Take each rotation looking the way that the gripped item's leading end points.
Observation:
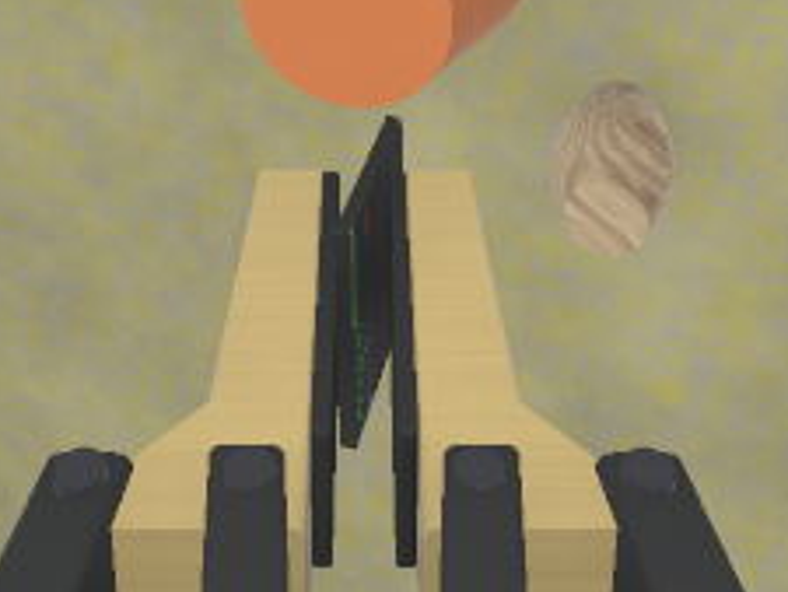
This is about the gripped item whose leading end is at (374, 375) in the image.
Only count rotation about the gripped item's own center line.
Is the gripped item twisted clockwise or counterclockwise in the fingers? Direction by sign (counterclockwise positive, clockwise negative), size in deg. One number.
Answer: -16
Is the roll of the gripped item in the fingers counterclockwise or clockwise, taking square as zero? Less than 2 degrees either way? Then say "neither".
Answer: Clockwise
